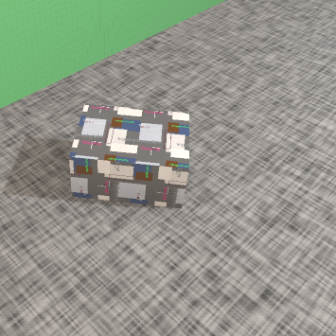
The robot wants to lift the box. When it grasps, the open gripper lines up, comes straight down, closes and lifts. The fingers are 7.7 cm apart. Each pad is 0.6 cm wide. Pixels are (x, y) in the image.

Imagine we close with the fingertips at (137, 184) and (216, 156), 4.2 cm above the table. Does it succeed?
No
